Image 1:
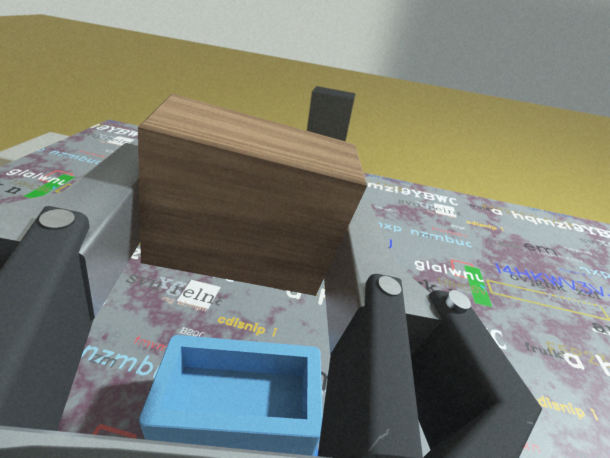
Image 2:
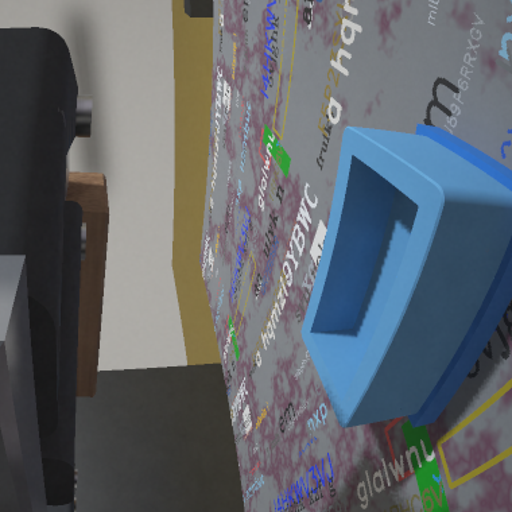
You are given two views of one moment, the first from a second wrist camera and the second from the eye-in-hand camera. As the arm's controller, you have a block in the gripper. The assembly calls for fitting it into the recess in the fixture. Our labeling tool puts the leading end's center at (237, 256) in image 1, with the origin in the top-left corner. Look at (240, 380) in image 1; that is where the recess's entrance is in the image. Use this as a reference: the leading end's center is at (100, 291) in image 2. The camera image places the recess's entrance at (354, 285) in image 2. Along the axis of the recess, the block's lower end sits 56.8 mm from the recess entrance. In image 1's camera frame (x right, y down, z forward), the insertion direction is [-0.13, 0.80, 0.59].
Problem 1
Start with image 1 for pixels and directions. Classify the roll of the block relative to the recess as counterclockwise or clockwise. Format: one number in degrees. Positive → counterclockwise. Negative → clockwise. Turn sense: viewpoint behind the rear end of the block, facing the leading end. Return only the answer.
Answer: 1.4

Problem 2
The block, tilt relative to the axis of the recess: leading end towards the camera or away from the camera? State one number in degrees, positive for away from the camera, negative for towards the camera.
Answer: 3.3

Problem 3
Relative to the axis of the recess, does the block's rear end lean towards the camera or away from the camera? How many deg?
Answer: 3.3° towards

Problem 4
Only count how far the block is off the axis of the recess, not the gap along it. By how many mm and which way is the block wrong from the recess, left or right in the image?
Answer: 1.6 mm left

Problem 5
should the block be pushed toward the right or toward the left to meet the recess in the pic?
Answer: toward the right

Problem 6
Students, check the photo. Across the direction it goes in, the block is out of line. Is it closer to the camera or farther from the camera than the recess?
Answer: Farther

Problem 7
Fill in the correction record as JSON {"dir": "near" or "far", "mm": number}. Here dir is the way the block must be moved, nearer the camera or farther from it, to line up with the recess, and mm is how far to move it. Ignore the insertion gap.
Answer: {"dir": "near", "mm": 6.7}

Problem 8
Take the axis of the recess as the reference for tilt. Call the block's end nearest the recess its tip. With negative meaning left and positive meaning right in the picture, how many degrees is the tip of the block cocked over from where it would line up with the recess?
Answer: -8.4°
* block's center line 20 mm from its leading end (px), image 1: (249, 202)
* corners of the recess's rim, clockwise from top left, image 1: (181, 346), (307, 357), (307, 419), (158, 409)
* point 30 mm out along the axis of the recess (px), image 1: (241, 331)
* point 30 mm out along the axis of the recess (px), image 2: (229, 292)
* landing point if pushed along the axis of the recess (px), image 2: (339, 277)
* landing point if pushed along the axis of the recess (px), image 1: (236, 364)

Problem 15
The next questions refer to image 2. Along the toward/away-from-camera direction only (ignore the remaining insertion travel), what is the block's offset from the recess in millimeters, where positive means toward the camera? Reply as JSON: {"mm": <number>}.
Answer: {"mm": -6.6}

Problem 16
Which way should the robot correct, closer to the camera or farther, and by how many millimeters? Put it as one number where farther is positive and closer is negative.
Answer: -6.6 mm
